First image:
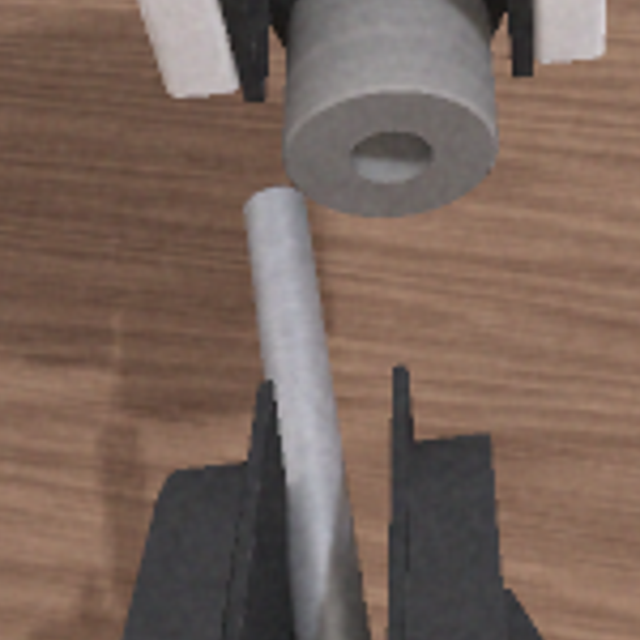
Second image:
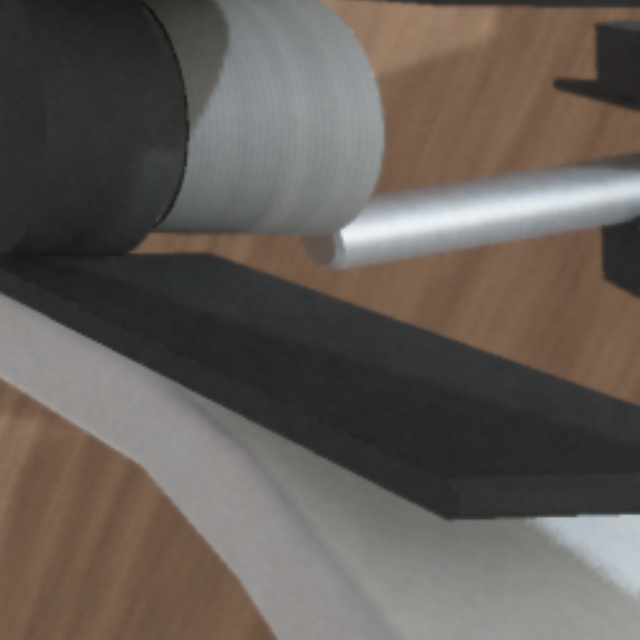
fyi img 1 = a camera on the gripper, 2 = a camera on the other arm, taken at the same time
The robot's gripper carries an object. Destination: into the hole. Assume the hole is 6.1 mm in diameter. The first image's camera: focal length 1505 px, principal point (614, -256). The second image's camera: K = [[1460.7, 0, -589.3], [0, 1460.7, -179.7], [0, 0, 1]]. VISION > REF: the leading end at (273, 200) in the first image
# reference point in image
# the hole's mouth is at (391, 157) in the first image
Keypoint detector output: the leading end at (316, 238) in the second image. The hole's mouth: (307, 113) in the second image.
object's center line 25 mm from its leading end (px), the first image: (321, 552)
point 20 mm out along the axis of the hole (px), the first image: (396, 419)
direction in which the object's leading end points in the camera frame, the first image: [-0.28, -0.65, 0.71]
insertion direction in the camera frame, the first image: [-0.13, -0.62, 0.77]
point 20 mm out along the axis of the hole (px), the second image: (598, 117)
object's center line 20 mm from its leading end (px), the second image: (584, 194)
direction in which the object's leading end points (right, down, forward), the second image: [-0.99, 0.13, -0.09]
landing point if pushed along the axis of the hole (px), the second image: (294, 238)
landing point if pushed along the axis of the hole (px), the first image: (274, 182)

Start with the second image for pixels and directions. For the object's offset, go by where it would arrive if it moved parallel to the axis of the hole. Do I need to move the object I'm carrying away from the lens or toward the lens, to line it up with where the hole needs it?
I need to move it toward the lens.

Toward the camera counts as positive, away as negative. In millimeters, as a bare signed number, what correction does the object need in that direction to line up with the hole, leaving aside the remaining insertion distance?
3.1

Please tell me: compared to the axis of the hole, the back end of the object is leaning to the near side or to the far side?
far side

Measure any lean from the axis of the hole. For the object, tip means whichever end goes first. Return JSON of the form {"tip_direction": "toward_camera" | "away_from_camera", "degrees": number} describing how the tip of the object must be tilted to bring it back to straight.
{"tip_direction": "away_from_camera", "degrees": 2}

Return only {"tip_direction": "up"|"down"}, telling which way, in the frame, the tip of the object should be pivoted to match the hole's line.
{"tip_direction": "up"}

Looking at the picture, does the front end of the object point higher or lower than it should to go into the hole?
lower

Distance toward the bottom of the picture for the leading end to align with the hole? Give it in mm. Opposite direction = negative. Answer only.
-8.3

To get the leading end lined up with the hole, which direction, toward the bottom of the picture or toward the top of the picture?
up

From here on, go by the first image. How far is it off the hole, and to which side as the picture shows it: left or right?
8.4 mm to the left

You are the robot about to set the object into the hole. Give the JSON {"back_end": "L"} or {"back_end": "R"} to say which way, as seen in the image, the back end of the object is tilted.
{"back_end": "R"}

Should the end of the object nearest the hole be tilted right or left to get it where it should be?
right
